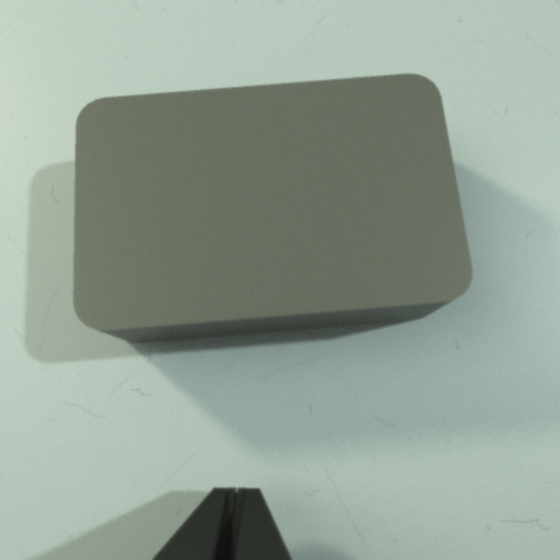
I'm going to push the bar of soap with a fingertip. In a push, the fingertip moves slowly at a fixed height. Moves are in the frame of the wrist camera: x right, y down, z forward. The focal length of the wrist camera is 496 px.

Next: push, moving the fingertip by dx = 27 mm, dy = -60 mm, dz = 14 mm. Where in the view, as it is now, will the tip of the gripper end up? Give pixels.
[348, 251]

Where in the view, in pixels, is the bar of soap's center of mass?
[267, 214]

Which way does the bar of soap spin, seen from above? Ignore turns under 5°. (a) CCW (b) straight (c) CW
a
